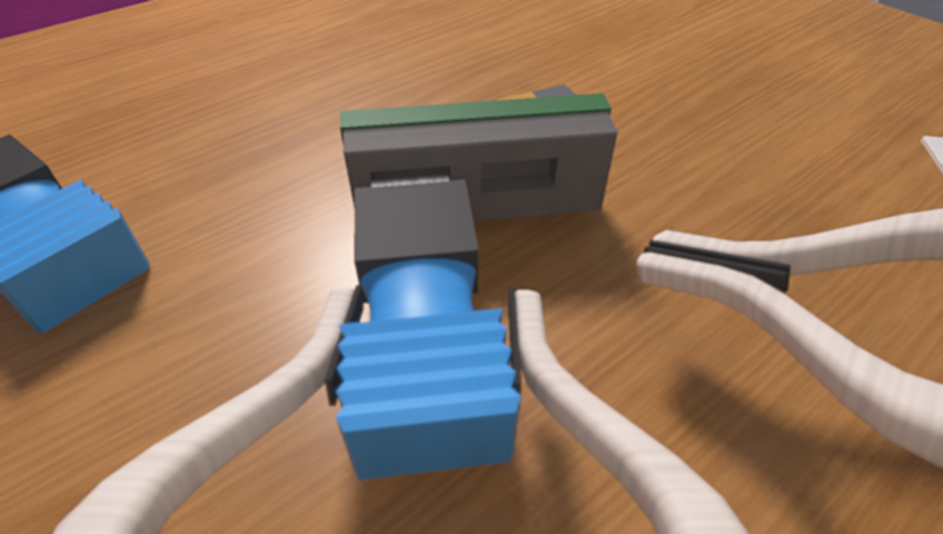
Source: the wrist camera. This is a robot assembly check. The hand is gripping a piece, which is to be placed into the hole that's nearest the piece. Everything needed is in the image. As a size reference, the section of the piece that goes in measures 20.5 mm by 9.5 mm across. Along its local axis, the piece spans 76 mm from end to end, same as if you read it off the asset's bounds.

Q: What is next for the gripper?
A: It's lined up and straight, so slide it straight in.

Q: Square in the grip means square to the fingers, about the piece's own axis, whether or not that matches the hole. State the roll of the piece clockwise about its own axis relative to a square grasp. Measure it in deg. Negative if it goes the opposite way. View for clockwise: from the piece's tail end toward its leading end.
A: 0
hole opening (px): (411, 184)
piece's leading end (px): (411, 190)
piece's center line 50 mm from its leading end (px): (423, 337)
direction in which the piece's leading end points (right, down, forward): [-0.12, -0.72, 0.68]
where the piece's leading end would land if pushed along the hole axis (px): (410, 183)
